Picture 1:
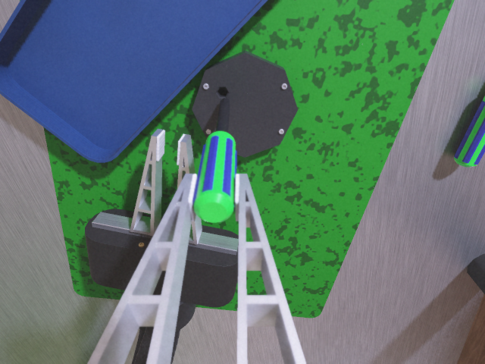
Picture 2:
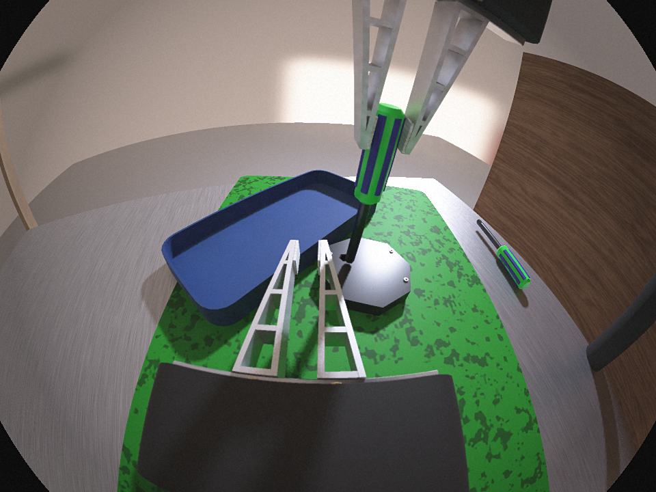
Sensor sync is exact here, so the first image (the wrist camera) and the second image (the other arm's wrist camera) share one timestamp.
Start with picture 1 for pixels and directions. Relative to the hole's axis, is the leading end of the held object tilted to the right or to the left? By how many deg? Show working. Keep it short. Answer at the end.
Leading end at (225, 102)
50 mm back along its center line: (222, 130)
If it were straight, that would be at (221, 123)
The difference has a component of 1.8 px to the right
At about 1.47 px/mm, that's 1.8 / 1.47 = 1.2 mm
Its rear end leans asin(1.2 / 50) = 1° that way, so its leading end points to the left
Answer: 1° left
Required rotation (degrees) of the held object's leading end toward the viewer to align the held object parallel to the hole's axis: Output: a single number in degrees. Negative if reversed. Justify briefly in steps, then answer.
If it were straight, the held object would be seen about 16° from end-on
It's seen about 22° from end-on
Its rear end leans 22 - 16 = 6° away from the viewer, so its leading end points toward the viewer
Answer: -6
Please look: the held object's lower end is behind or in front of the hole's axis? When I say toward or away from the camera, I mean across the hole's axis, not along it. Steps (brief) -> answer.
Picture 1: leading end at (225, 102), hole at (222, 92)
Picture 2: leading end at (349, 260), hole at (344, 257)
Let g be the gap along the axis, d the offset away from picture 1's camera, and s the offset to the right in picture 1
s ≈ 3.7 mm
In picture 1 it looks 6.8 mm out along the axis: 0.26 g + 0.97 d - 0.03 s = 6.8
In picture 2 it looks -1.7 mm out along the axis: 0.74 g - 0.67 d + 0.1 s = -1.7
Solving: g = 2.9 mm, d = 6.3 mm
Answer: Behind
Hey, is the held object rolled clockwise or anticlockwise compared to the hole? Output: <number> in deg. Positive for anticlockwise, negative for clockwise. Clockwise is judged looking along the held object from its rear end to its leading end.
-20
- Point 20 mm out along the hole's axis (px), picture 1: (220, 99)
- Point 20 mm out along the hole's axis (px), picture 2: (348, 241)
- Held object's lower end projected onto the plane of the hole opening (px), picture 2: (348, 262)
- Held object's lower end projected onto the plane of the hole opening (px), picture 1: (225, 101)
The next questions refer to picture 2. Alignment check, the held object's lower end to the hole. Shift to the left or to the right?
Left
